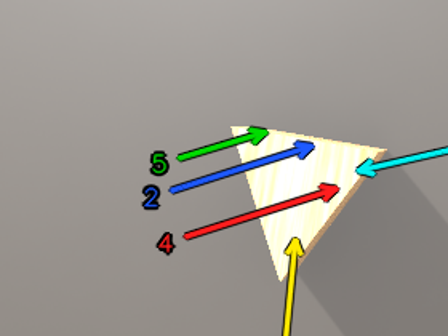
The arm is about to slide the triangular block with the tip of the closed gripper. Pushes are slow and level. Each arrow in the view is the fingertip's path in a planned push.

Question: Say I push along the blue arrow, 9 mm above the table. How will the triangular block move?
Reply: It slides, and turns clockwise by about 45° (seen from above).
